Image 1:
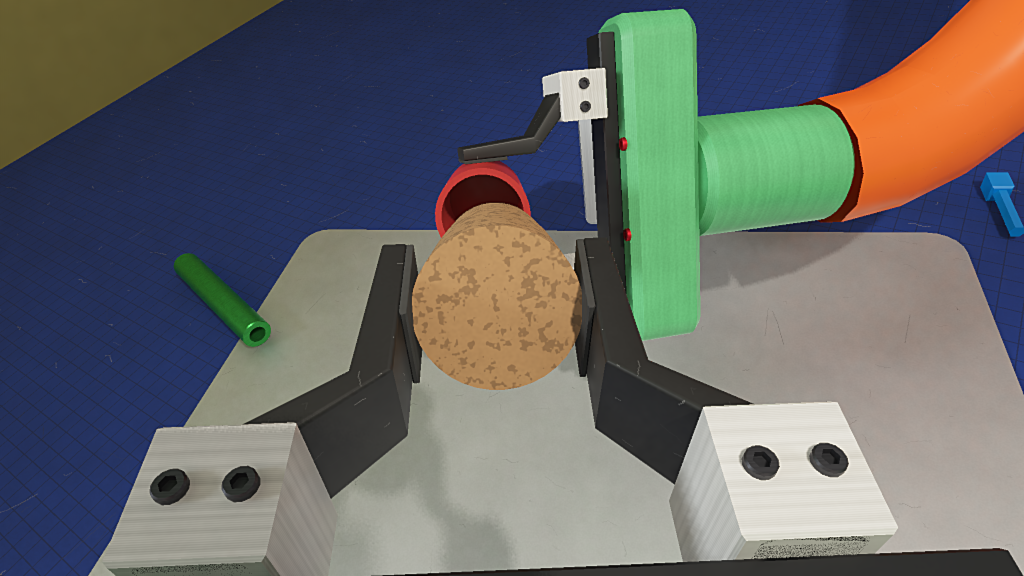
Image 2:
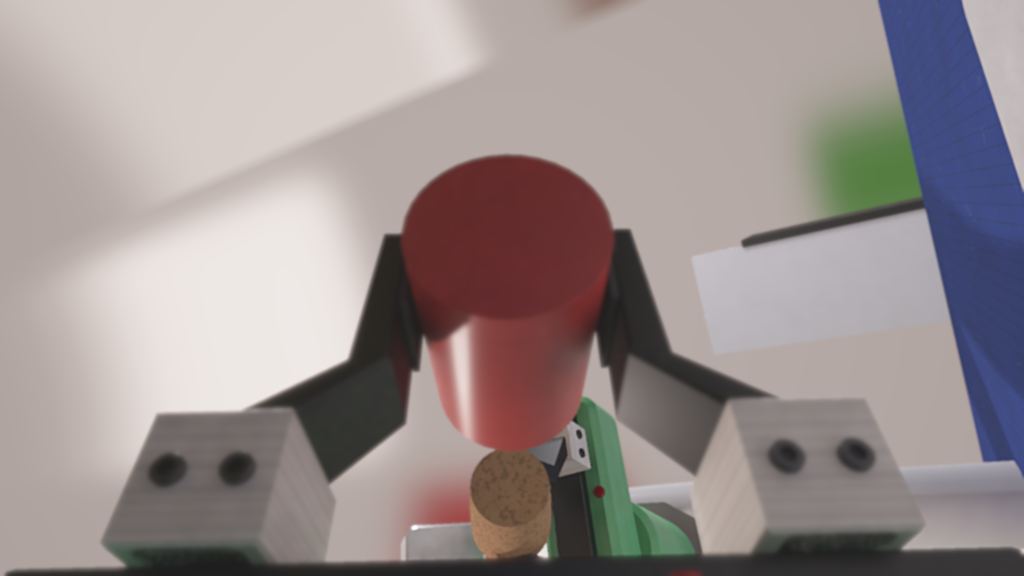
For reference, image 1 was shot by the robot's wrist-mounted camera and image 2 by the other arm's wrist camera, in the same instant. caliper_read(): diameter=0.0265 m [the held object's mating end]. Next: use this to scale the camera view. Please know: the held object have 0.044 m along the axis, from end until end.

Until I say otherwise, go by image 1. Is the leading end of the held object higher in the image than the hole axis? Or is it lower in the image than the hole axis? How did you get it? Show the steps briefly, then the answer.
Tip at (495, 253), hole at (482, 216)
Gap along the axis ≈ 63.8 mm
Pushed straight in, it lands at (494, 212)
Its miss has a component of 3.7 px up in the image
Scale that way ≈ 3.02 px/mm
Offset = 3.7 / 3.02 = 1.2 mm
Answer: higher
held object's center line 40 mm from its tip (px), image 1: (497, 303)
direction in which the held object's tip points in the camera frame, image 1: [-0.03, -0.26, 0.97]
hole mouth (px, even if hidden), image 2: (510, 380)
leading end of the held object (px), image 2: (509, 485)
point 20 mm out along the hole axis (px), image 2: (511, 416)
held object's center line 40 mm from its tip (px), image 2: (510, 519)
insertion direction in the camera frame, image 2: [-0.01, -0.56, -0.83]
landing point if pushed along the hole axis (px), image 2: (506, 396)
